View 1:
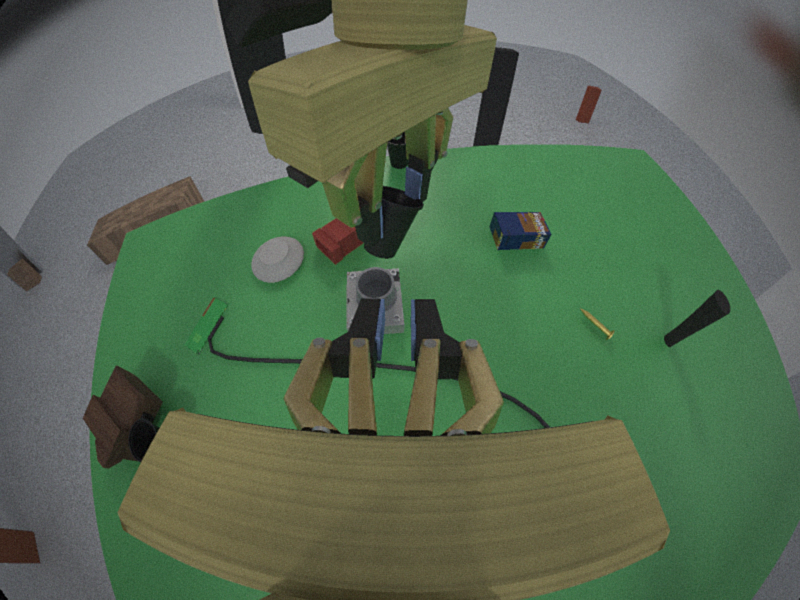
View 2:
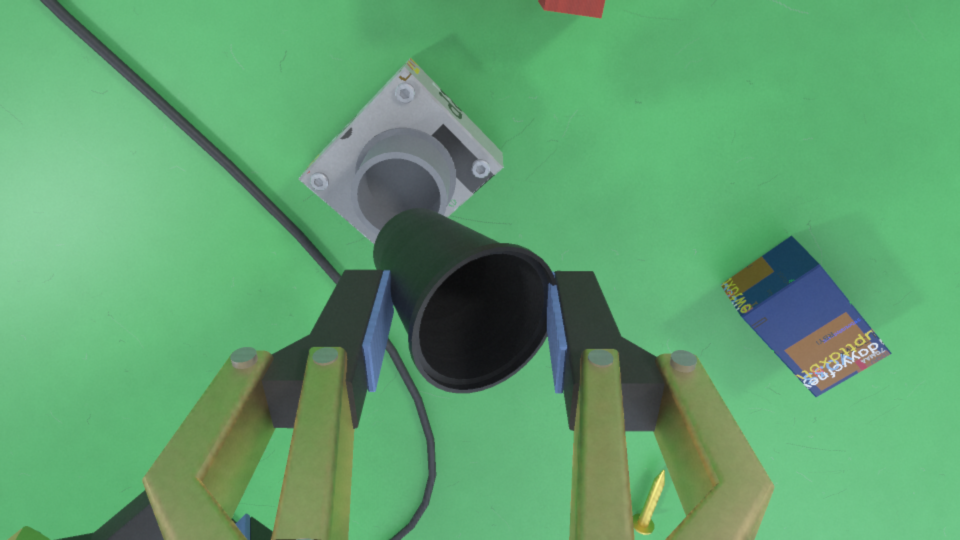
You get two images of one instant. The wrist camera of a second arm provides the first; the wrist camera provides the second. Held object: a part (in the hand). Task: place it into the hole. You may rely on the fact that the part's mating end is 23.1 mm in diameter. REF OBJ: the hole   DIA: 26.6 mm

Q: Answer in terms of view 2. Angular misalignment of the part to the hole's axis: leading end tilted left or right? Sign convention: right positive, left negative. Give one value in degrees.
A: -28
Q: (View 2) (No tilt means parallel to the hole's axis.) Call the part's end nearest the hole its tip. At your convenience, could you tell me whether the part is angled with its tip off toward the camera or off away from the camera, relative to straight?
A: Away
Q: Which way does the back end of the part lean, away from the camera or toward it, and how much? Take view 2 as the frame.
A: Toward the camera, 11 degrees.
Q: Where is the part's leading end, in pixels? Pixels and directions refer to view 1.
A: (379, 249)
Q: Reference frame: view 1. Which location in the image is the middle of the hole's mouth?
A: (374, 283)
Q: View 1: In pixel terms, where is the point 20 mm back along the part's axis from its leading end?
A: (387, 224)
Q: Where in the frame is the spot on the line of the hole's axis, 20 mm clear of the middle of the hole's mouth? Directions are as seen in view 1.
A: (372, 268)
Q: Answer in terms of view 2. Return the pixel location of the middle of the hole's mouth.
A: (399, 198)
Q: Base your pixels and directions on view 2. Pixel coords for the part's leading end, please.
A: (413, 248)
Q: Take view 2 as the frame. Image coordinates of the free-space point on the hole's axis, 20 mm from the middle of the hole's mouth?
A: (389, 225)
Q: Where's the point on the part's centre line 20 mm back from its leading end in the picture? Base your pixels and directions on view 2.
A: (446, 280)
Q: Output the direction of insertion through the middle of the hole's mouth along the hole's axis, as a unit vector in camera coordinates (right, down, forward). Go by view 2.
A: [0.01, -0.50, 0.87]
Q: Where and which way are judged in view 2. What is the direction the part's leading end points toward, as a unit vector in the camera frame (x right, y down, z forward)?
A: [-0.48, -0.42, 0.77]
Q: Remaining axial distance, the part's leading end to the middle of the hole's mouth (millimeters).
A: 33.5 mm
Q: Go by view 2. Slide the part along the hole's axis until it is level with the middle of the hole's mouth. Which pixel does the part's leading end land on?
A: (425, 199)
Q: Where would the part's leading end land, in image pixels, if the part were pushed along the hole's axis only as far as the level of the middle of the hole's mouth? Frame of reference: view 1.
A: (382, 276)
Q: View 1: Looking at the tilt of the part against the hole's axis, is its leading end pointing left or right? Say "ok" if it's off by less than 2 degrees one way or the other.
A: Left
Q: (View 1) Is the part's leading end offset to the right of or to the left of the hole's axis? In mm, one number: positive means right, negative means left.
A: 6.3
